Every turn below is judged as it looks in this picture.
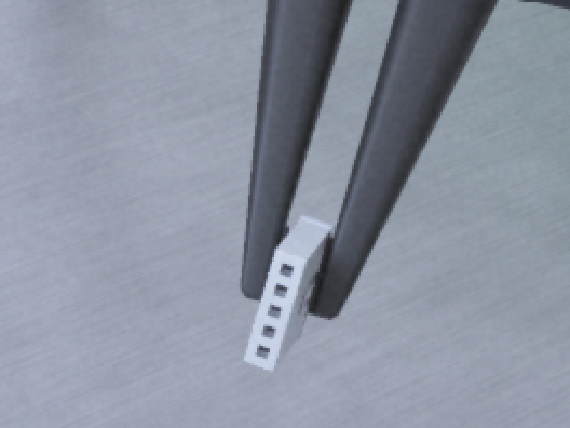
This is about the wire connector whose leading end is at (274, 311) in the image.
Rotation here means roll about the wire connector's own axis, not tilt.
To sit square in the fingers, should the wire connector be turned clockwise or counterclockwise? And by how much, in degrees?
4.1° counterclockwise
